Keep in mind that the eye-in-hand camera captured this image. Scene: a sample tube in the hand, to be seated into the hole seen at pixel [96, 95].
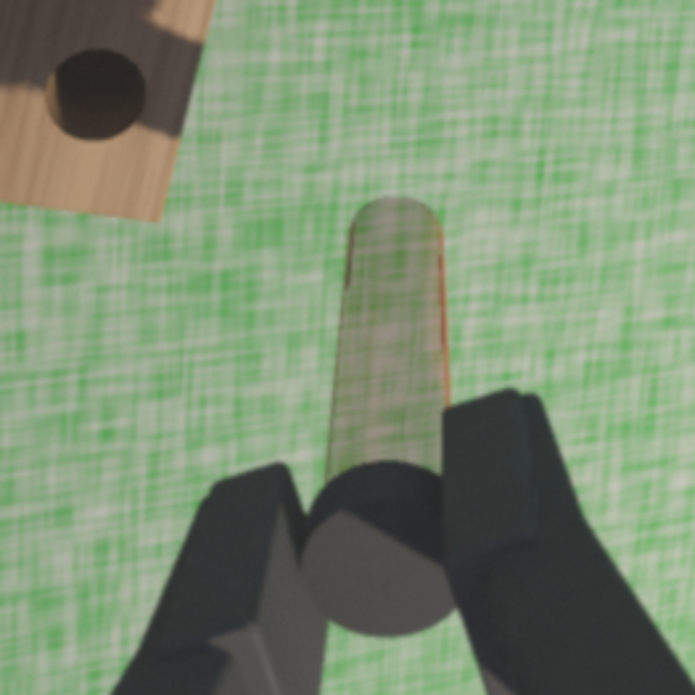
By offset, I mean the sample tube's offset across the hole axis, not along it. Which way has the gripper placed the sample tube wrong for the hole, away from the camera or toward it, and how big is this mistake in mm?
Away from the camera, 25.3 mm.
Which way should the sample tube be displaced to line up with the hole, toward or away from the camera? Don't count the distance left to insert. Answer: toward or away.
toward
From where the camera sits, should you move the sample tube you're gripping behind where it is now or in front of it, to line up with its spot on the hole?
In front
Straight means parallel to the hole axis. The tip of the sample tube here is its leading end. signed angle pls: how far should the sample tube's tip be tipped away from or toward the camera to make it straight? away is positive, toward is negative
+4°
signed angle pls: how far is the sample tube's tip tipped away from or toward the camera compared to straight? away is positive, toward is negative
-4°
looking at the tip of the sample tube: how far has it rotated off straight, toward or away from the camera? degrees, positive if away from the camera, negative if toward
-4°
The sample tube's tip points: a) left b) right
b
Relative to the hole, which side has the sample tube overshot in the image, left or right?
Right
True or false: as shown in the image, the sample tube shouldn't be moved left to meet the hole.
False
